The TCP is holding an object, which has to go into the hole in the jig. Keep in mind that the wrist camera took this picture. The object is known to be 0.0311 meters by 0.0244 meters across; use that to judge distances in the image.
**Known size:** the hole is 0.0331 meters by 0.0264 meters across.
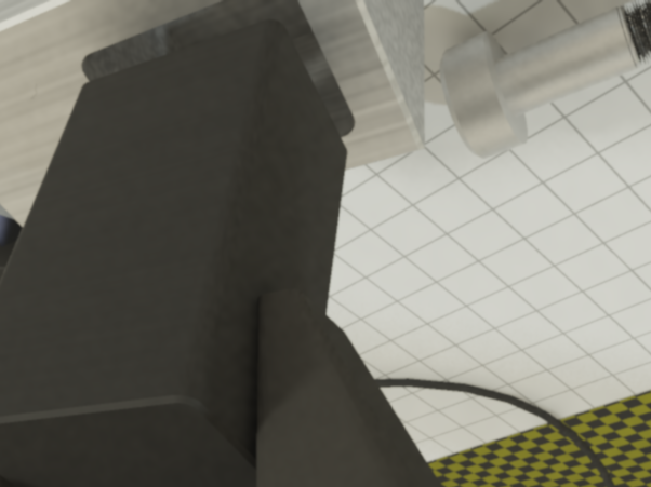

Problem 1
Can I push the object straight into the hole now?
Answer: Yes. It's lined up and straight, so push it straight in.
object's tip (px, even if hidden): (215, 120)
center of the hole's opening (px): (219, 96)
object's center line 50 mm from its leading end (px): (130, 438)
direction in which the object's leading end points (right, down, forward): [0.16, -0.81, 0.56]
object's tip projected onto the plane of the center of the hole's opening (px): (221, 94)
